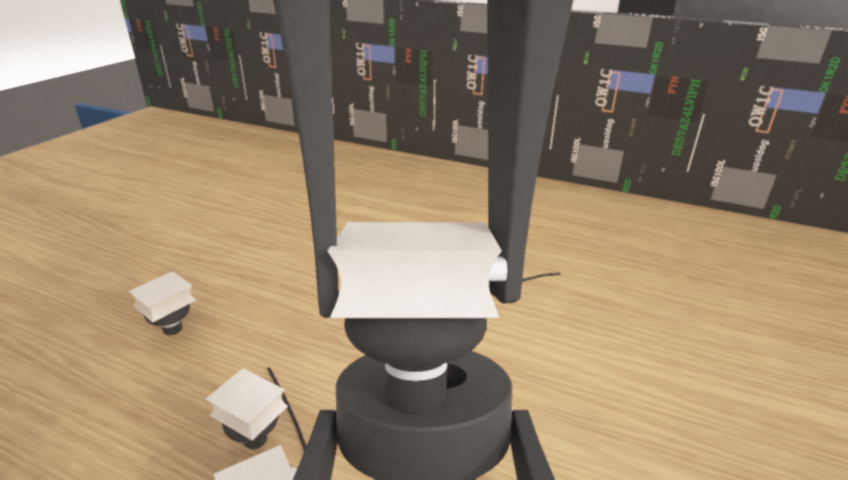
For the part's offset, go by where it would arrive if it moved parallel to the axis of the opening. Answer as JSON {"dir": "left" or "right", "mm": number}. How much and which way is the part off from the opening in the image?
{"dir": "left", "mm": 7.1}

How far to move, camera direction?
15.5 mm away from the camera.

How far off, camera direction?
15.5 mm too close to the camera.

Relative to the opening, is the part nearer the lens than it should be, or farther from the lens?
Nearer
